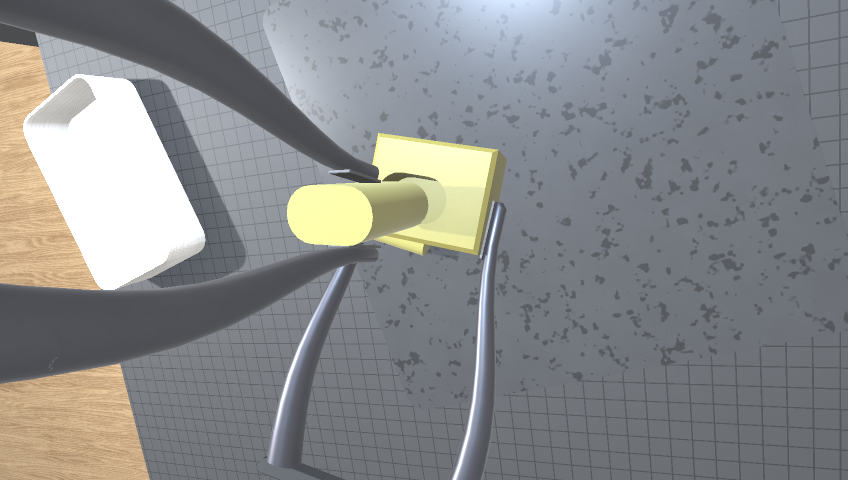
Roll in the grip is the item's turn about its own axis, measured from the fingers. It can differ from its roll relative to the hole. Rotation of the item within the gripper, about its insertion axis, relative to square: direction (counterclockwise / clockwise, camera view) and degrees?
clockwise, 3°

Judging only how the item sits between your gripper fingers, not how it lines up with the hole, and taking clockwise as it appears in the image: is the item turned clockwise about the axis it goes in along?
Yes

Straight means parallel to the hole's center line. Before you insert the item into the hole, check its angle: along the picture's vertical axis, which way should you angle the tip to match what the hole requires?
Down

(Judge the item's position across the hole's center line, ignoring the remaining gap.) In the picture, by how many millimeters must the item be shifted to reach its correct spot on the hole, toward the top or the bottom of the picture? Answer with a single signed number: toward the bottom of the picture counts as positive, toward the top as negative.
-4.3 mm

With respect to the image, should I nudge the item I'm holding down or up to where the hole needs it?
up

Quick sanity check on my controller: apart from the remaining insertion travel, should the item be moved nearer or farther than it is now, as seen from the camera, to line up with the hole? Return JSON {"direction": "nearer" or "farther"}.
{"direction": "nearer"}

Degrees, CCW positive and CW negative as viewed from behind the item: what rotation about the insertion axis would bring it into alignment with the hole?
-8°
